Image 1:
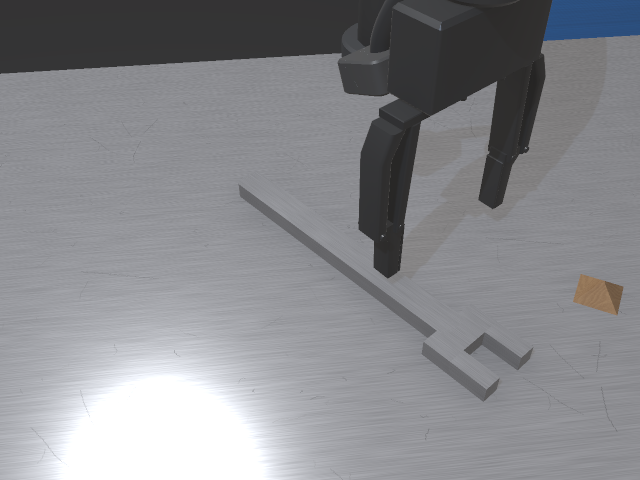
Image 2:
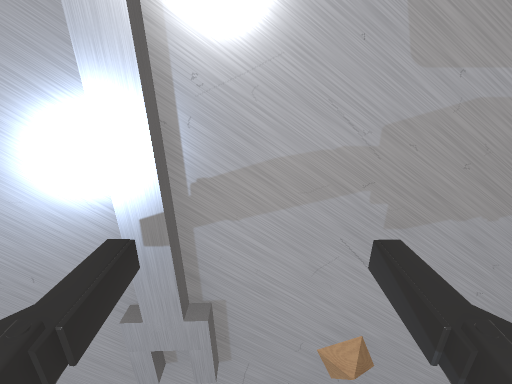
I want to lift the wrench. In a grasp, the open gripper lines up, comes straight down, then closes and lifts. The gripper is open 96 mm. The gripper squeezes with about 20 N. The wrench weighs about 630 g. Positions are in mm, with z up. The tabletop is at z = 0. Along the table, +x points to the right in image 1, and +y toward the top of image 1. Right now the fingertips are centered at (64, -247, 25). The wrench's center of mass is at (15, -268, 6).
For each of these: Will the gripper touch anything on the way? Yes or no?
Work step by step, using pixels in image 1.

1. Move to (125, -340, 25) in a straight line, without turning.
Path of the gripper's tip: (441, 233) to (559, 335)
Height above the table: 25 mm to 25 mm
Nothing is in the way.
Answer: No
